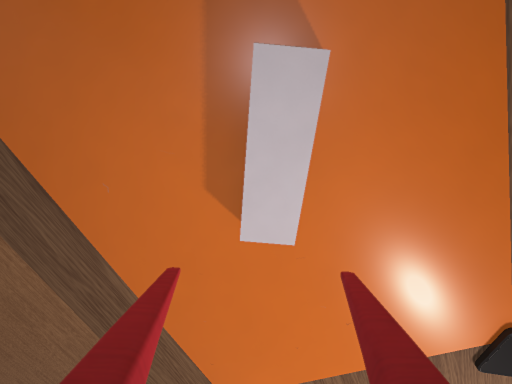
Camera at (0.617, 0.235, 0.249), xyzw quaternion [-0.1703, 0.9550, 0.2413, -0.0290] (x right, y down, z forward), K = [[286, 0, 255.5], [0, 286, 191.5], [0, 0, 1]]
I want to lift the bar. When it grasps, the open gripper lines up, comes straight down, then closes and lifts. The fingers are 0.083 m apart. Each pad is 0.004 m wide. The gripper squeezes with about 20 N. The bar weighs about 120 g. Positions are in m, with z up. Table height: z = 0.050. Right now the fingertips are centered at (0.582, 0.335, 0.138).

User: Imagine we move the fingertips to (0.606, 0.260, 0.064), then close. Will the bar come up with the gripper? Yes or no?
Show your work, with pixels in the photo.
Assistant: Open fingertips: (200, 88) and (335, 90)
Their height above the table: 0.014 m
Way in: clear.
The fingers overlap it by 0.011 m from their tips.
Width at the pads: 0.041 m
Once gripped, the pads press on it head-on.
Weight: about 120 g
Center of mass: (276, 154), 0.043 m horizontally from the middle of where it's gripped
The pads can hold that.
Answer: Yes

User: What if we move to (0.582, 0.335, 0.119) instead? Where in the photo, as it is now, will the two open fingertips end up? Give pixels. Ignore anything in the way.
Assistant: (188, 246) and (332, 250)

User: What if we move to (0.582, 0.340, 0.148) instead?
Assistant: (172, 292) and (340, 296)
